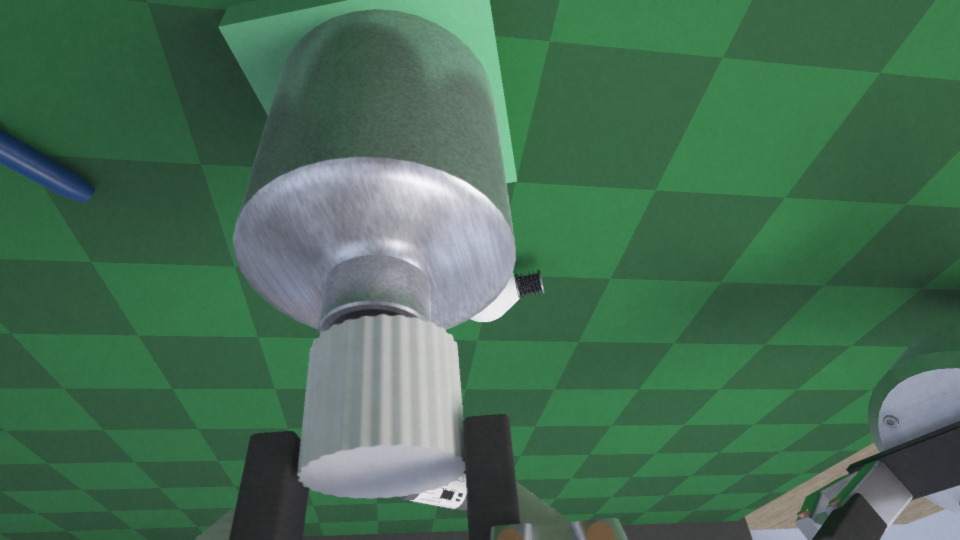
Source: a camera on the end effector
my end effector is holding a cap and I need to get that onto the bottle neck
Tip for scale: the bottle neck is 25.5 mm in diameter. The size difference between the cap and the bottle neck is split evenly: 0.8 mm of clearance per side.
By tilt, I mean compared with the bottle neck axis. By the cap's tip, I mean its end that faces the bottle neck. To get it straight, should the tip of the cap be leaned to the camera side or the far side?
Lean it 2° to the far side.

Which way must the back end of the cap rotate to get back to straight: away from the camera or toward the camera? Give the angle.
Toward the camera, 2°

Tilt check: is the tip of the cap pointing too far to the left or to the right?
left

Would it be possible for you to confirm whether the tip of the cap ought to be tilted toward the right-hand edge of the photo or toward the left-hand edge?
It ought to be tilted toward the right-hand edge.

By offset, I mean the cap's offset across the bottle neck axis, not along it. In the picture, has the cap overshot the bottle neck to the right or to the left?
It has overshot to the right.

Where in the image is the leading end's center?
[385, 353]

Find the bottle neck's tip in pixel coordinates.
[375, 335]

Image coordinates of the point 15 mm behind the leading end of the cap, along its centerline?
[385, 417]

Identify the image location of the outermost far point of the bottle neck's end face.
[374, 362]

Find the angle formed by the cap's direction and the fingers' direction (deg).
3

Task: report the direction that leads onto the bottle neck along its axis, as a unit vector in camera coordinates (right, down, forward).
[-0.07, -0.77, 0.63]

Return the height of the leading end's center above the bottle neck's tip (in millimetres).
5

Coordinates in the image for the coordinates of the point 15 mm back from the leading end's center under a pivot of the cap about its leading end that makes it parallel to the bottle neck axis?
[382, 416]

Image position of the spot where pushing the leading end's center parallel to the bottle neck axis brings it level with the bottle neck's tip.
[386, 336]

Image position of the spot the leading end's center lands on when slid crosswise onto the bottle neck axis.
[374, 352]
